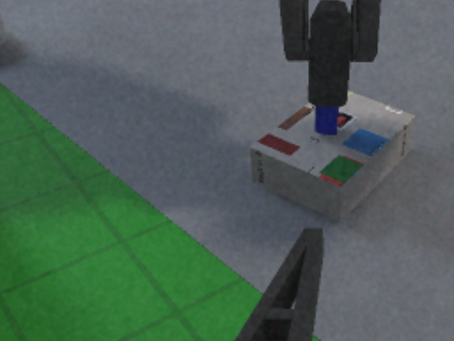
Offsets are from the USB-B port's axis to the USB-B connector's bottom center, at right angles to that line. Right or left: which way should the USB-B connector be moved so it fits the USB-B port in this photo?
right
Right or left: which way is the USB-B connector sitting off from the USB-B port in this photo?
left
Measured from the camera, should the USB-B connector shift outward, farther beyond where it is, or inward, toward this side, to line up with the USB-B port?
Outward
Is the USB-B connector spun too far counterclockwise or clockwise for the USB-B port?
Counterclockwise
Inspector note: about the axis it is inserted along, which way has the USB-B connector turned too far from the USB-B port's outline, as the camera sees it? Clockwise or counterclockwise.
counterclockwise
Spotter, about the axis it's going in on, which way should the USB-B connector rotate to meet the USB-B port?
Clockwise
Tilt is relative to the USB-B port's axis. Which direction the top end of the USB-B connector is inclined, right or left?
It is inclined to the right.
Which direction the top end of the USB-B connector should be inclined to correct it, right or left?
It should be inclined to the left.
